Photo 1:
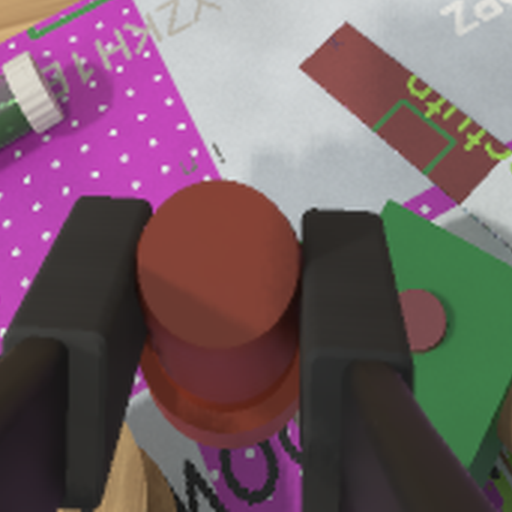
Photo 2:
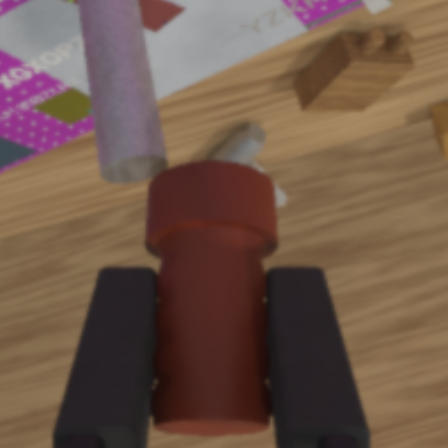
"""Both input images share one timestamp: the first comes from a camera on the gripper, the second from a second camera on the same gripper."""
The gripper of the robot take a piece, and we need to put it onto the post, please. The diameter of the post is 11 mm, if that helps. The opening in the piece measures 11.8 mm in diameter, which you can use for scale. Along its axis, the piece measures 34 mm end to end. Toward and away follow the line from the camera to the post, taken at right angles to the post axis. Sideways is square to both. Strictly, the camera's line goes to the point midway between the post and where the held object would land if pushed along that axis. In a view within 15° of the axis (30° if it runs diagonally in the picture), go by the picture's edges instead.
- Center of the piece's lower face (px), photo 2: (211, 188)
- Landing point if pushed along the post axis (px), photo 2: (205, 163)
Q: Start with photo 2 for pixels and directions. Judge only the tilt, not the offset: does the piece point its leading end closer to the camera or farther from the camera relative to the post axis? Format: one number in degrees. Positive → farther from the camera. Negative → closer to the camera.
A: 5
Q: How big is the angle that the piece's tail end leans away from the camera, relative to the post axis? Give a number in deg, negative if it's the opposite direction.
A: -5
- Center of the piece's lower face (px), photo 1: (228, 349)
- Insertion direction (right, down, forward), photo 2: [-0.21, -0.83, 0.51]
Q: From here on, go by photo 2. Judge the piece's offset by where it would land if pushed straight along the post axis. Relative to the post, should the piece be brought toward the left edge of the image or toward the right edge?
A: It should be brought toward the left edge.
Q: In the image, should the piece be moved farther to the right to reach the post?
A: No
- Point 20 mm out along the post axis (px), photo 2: (155, 298)
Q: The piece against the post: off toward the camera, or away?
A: away
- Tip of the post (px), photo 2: (134, 169)
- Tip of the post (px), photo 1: (331, 390)
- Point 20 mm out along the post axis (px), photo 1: (299, 329)
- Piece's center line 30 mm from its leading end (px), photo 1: (219, 272)
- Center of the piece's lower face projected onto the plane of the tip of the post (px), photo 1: (236, 362)
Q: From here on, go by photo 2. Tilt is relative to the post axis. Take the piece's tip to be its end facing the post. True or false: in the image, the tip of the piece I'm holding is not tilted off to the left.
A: True
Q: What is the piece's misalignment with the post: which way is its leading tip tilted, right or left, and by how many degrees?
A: Right, 12 degrees
